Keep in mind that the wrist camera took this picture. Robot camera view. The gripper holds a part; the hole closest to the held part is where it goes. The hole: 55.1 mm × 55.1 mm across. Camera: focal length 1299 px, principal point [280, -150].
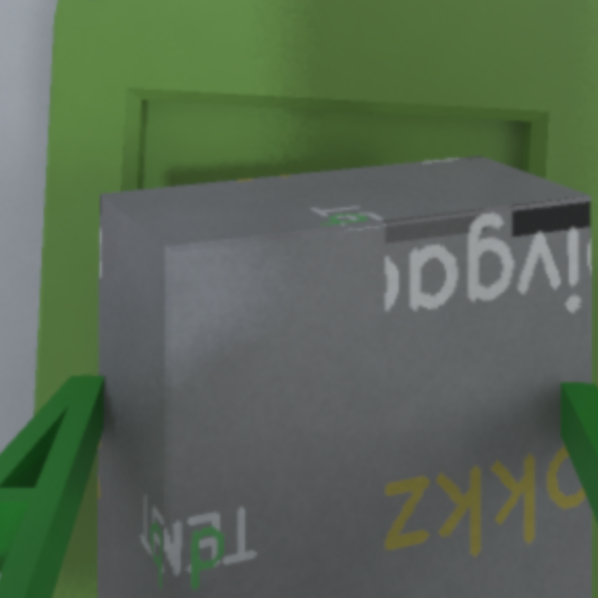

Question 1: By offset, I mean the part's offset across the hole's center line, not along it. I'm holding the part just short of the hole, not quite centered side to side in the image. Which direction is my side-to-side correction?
Rightward.

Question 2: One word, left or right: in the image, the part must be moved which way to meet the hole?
right

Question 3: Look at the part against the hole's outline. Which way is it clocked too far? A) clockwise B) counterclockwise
B

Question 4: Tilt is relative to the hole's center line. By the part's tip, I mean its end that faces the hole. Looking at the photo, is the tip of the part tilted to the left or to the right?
To the left.
